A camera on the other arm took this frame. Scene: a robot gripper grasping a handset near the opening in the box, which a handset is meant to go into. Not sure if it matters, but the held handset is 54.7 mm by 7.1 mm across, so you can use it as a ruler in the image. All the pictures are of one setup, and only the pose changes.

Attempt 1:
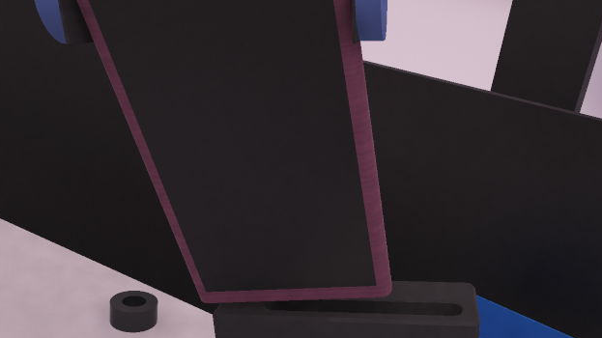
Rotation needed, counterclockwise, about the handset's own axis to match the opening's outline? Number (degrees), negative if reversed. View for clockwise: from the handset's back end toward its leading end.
0.0

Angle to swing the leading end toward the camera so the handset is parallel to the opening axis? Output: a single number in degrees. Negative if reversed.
17.9
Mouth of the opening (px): (363, 305)
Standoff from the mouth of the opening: 4 mm

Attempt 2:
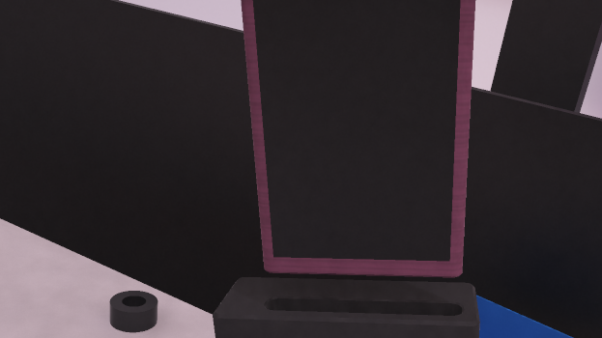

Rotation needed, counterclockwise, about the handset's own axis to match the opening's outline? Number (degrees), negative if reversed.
0.0

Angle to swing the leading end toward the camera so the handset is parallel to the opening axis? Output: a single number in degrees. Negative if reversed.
0.0
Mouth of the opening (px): (363, 305)
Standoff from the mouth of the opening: 11 mm
